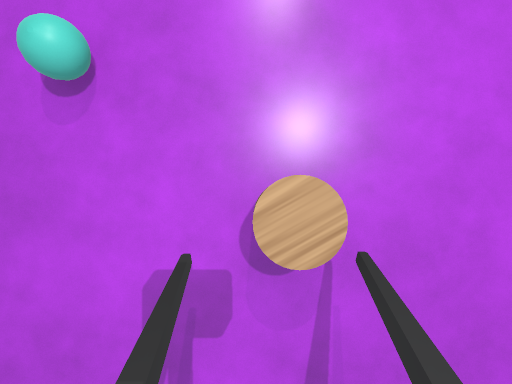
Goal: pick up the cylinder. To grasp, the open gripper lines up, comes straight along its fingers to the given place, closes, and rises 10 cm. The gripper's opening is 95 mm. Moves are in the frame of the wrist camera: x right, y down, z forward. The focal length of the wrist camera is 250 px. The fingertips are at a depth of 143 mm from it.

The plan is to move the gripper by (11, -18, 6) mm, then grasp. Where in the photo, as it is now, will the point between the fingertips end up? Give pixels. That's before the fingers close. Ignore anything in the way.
(292, 223)

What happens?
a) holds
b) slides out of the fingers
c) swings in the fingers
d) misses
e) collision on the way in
a

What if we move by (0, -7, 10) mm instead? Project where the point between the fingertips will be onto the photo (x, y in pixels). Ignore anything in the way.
(272, 242)

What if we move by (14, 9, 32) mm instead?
(291, 257)
